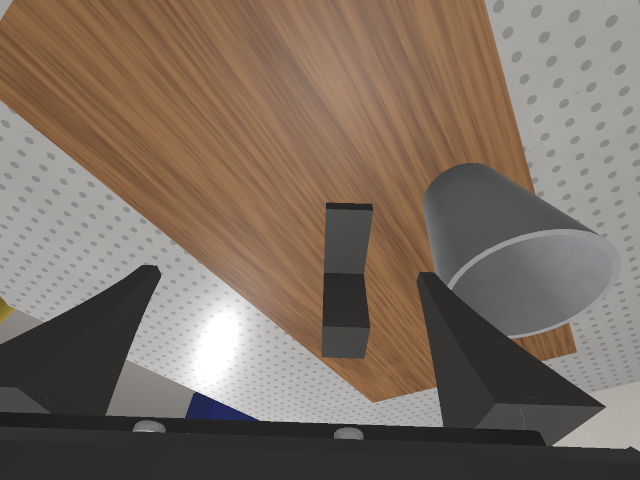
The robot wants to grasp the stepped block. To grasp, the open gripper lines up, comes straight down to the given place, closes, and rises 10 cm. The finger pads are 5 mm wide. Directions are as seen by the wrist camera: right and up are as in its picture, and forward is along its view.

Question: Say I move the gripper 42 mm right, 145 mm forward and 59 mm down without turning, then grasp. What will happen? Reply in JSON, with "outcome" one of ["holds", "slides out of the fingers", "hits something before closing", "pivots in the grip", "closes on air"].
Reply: {"outcome": "holds"}
